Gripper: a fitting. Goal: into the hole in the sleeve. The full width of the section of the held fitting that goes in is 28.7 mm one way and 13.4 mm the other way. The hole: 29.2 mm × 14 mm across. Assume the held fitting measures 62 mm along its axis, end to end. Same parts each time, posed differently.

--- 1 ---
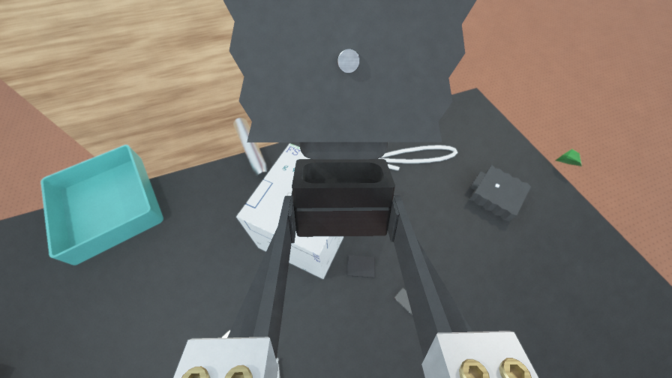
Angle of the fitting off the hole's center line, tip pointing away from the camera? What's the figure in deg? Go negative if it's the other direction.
0
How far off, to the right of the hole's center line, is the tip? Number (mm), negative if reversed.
0.0
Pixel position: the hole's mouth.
[342, 172]
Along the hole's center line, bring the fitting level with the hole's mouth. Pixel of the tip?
[342, 172]
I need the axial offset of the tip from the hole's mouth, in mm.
8.9 mm

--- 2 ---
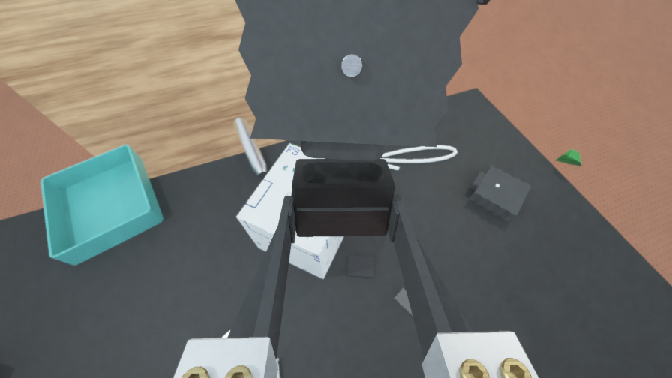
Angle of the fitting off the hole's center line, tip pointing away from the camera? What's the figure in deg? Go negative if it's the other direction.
-1
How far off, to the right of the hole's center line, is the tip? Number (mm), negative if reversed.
-0.3
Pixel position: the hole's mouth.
[342, 172]
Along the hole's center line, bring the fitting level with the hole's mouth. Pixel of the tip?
[341, 168]
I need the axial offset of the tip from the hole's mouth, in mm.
7.1 mm

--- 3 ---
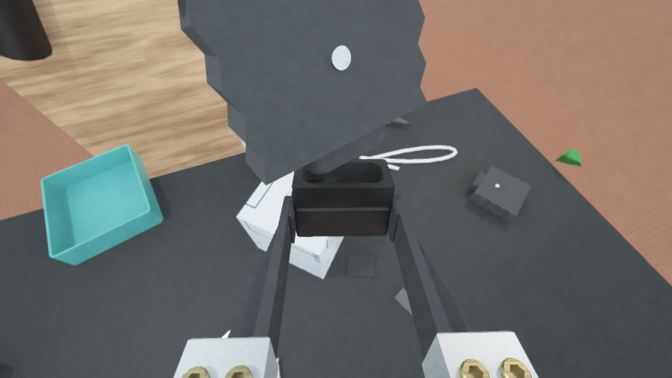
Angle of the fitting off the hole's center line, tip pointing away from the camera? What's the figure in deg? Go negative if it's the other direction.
+1
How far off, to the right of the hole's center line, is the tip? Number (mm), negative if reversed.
+0.3
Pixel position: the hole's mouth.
[342, 172]
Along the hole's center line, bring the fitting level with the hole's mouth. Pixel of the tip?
[343, 175]
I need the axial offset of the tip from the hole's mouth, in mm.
9.5 mm

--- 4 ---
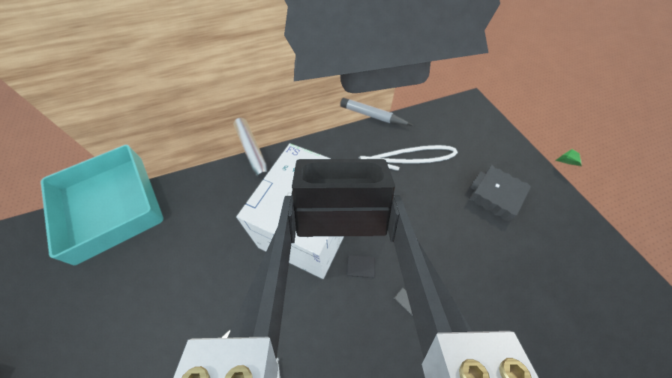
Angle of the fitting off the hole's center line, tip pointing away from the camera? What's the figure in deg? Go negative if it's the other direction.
+6
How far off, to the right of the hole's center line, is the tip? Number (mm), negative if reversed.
+12.0
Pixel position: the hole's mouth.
[342, 172]
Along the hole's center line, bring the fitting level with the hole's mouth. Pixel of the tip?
[375, 155]
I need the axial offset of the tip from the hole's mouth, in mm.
28.1 mm

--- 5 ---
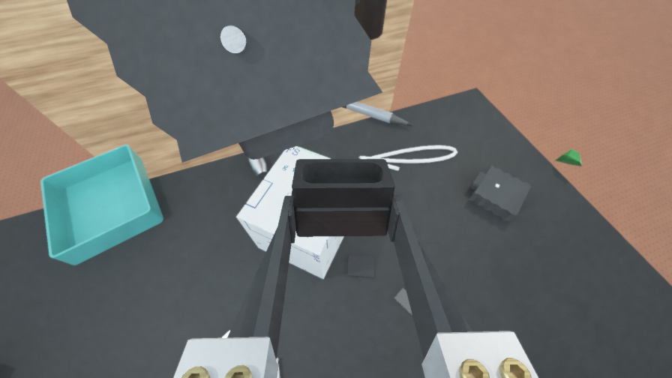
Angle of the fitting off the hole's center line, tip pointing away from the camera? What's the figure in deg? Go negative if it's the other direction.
-2
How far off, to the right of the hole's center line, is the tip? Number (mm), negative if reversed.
-16.7
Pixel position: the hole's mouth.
[342, 172]
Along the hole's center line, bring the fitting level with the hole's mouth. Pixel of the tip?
[294, 180]
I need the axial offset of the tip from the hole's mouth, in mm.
15.3 mm

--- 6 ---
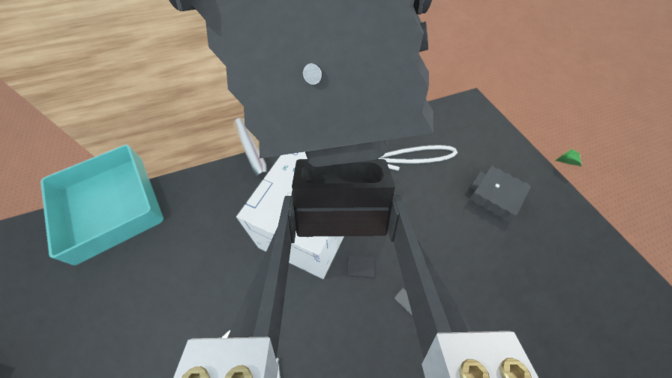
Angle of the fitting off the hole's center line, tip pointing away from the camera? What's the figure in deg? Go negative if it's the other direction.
-4
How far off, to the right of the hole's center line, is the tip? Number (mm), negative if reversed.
+1.8
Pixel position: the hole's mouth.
[342, 172]
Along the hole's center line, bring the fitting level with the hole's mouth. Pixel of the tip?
[347, 169]
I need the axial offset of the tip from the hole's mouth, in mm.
5.9 mm

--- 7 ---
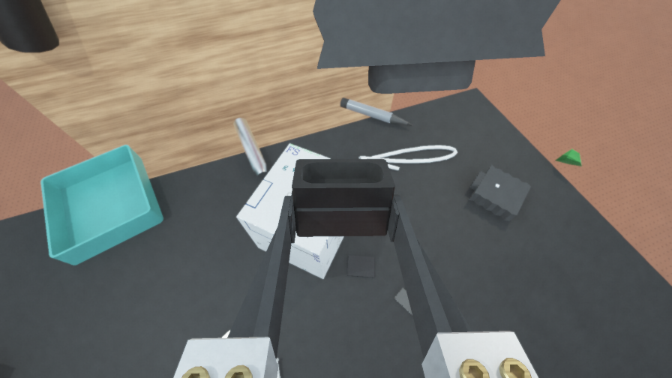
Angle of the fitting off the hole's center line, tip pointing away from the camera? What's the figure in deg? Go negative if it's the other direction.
-7
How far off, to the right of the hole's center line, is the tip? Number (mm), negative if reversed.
+21.2
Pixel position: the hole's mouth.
[342, 172]
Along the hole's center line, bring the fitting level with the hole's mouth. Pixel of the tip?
[402, 173]
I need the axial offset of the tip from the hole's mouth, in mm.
29.8 mm

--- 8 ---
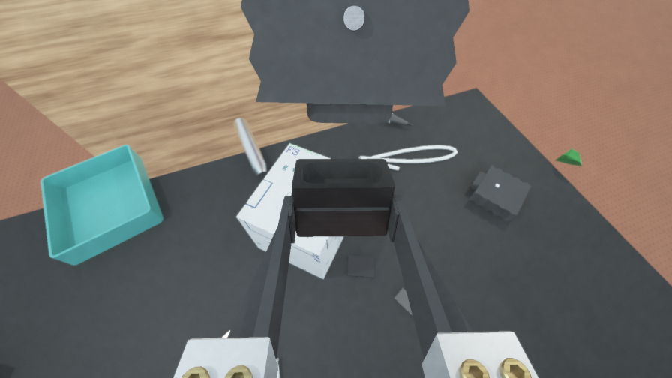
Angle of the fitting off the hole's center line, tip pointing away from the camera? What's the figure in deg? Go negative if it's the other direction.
0
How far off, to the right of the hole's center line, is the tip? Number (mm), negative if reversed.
+1.5
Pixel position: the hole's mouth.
[342, 172]
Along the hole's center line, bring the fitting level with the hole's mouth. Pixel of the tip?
[347, 160]
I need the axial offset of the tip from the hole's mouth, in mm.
17.4 mm
